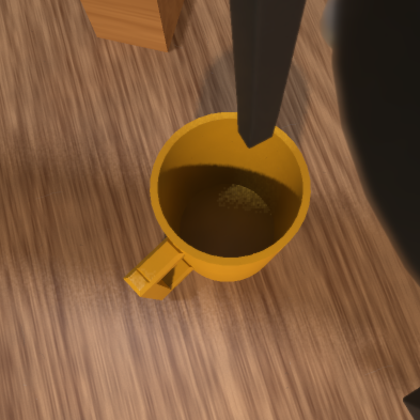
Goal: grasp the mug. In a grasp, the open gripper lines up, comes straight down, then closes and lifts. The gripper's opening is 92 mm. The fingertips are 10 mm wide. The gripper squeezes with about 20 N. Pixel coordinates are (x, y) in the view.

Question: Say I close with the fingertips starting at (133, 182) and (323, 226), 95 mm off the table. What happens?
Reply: It's held firmly, and lifts cleanly.
